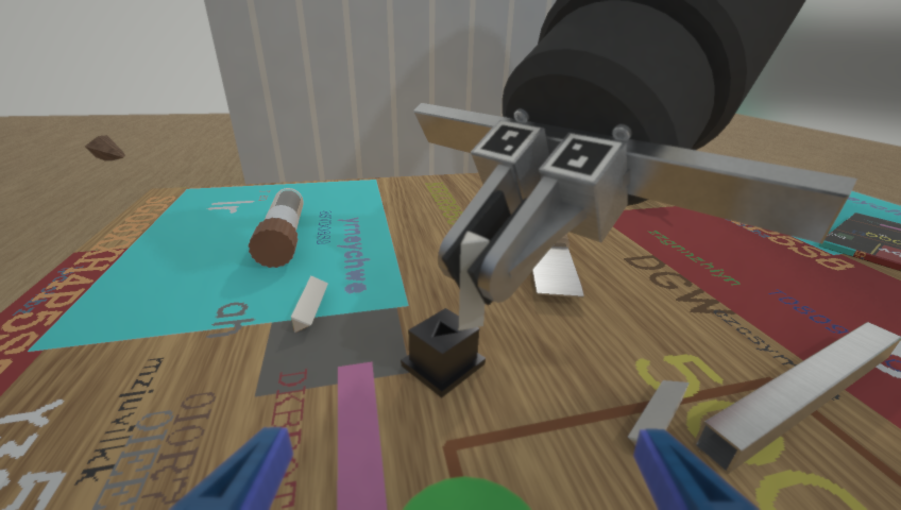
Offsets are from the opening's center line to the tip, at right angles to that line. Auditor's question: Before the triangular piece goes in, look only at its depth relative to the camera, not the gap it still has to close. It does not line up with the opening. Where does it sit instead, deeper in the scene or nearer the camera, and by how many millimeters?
Nearer the camera, 6.1 mm

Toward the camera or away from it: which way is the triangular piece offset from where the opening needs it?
Toward

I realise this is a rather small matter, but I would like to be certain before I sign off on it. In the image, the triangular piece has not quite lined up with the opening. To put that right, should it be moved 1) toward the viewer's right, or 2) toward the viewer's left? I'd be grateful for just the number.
2

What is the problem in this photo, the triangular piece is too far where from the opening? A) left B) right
B
